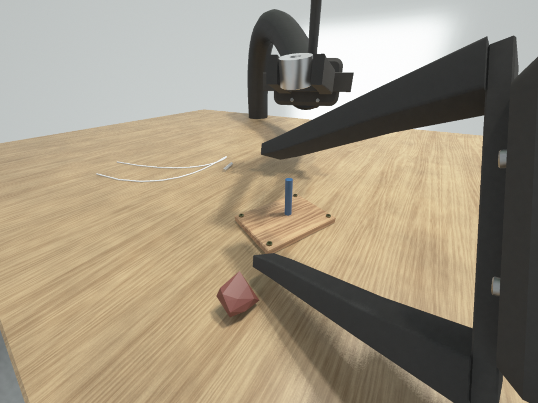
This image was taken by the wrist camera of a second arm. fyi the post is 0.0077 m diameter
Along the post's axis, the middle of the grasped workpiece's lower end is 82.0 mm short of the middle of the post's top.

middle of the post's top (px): [289, 179]
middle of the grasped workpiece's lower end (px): [296, 85]
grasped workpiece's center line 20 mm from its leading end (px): [295, 57]
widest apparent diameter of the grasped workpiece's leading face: 32 px
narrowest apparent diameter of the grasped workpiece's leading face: 9 px
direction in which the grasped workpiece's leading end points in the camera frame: [0.11, 0.73, 0.67]

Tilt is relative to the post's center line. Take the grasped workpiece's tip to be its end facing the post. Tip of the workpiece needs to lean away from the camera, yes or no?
No

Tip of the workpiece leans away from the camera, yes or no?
Yes

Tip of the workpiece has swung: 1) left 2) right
2

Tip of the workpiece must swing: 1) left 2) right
1

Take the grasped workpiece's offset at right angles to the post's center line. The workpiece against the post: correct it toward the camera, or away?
toward the camera

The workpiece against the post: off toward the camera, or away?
away
